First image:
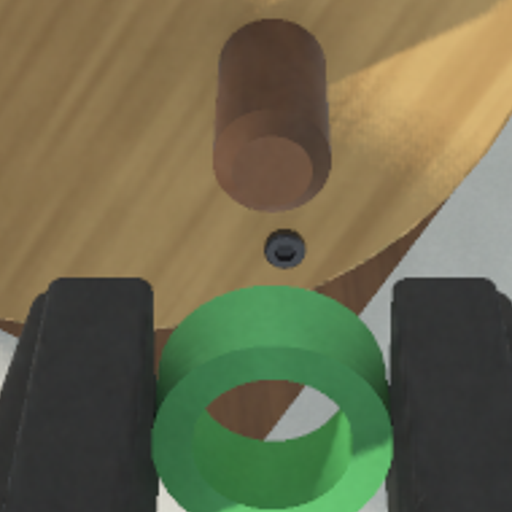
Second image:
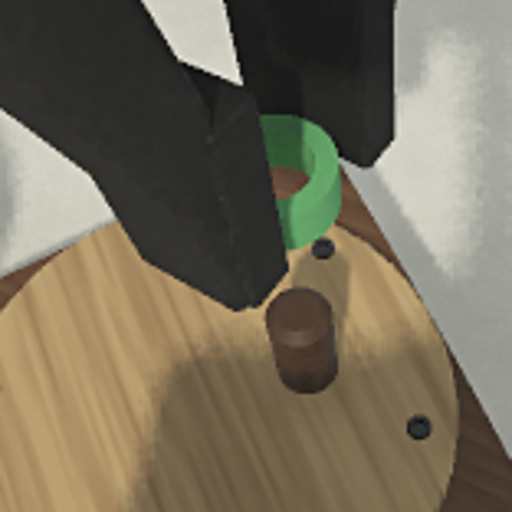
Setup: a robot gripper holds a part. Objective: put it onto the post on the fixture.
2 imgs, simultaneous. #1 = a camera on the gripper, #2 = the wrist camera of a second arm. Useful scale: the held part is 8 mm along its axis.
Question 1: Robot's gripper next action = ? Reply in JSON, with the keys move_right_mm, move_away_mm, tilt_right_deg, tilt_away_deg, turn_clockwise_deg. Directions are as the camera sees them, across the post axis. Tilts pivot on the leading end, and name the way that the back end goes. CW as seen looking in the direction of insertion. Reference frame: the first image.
{"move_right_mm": 0.0, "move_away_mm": 0.0, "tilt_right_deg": 0, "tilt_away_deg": 0, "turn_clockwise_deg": 0}
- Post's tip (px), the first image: (272, 171)
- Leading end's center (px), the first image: (272, 379)
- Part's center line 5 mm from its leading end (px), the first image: (272, 418)
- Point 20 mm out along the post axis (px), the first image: (272, 287)
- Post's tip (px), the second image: (297, 310)
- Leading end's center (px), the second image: (276, 200)
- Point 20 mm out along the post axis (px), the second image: (285, 249)
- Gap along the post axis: 33.1 mm
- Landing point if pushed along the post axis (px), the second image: (297, 310)
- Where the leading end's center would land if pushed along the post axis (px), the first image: (272, 171)
